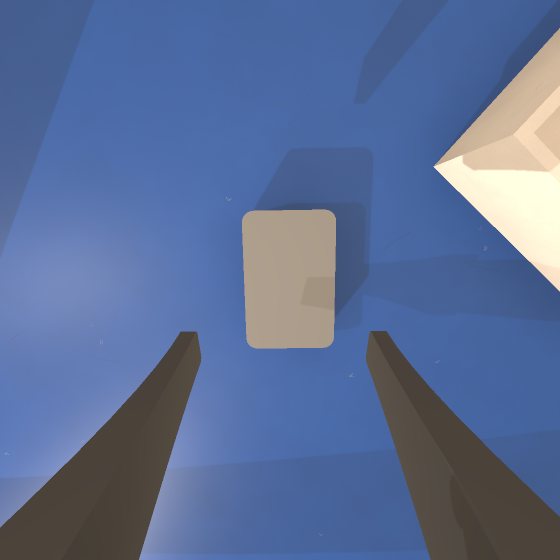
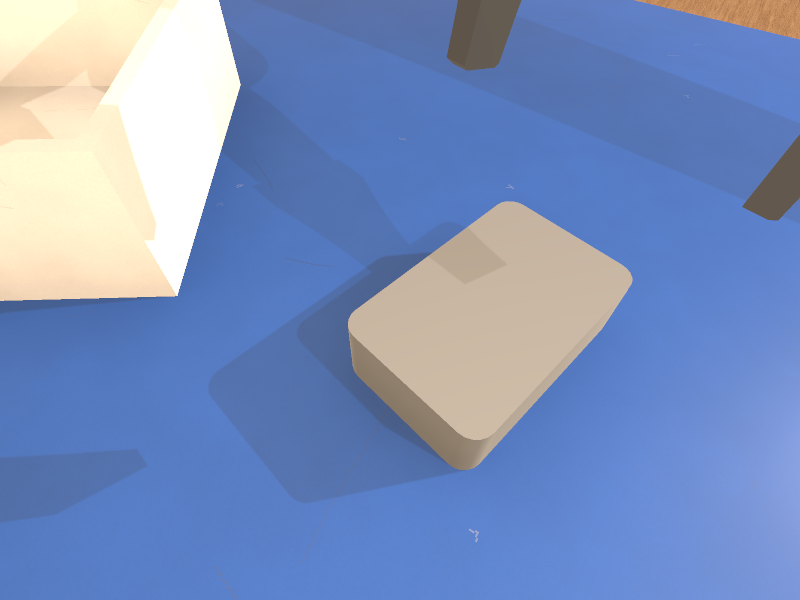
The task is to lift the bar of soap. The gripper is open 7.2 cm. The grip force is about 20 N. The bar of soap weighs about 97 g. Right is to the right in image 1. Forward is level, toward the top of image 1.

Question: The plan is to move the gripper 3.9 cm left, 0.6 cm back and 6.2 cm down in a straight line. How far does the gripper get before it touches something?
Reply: About 6.6 cm
